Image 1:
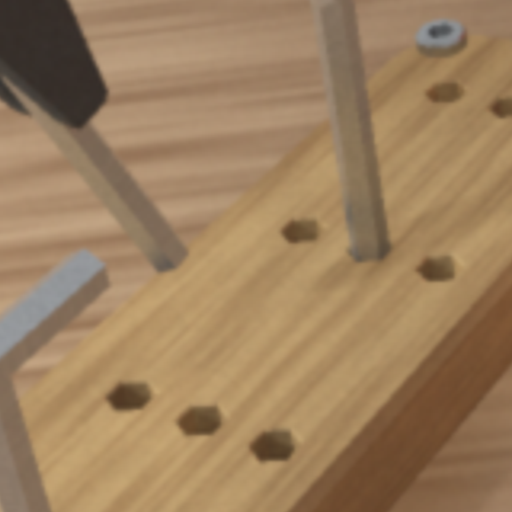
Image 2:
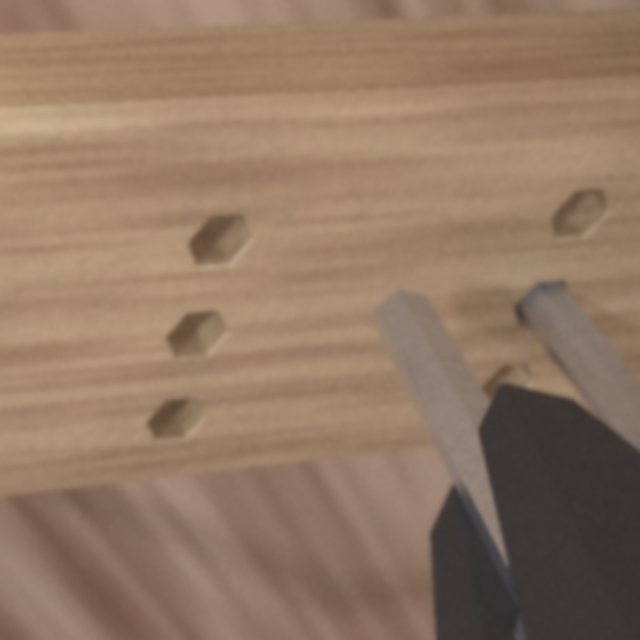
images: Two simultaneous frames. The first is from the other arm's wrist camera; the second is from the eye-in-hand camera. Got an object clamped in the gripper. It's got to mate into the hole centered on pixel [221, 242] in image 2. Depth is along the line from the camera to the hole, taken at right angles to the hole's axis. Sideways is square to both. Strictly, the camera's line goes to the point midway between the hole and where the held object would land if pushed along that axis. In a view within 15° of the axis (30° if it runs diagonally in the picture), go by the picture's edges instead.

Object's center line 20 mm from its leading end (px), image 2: (474, 446)
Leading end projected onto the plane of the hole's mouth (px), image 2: (344, 231)
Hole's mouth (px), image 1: (131, 394)
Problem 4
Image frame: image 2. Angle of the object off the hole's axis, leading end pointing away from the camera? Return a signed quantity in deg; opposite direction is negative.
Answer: 21
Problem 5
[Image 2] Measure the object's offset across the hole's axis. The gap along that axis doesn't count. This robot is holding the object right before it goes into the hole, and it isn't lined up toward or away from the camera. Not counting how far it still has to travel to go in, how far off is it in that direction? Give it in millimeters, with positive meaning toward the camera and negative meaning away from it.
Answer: -6.4 mm
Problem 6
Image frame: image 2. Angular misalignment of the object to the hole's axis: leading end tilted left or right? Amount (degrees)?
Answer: Right, 4°
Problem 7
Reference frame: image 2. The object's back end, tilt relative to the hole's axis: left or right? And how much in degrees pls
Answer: Left, 4°
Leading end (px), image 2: (401, 314)
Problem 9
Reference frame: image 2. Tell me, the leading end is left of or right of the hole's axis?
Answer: Right
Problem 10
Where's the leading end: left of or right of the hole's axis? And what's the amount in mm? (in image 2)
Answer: Right, 8.2 mm
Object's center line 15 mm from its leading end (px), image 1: (95, 160)
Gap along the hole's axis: 10.4 mm
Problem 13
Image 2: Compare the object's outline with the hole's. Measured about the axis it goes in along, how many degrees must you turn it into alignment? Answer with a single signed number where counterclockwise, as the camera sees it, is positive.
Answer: +10 degrees
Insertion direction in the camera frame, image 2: [-0.25, -0.68, 0.68]
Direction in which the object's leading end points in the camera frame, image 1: [0.43, 0.65, 0.62]
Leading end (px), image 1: (173, 259)
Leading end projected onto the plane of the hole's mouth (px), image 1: (190, 336)
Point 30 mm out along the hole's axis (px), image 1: (69, 153)
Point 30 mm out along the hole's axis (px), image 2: (388, 519)
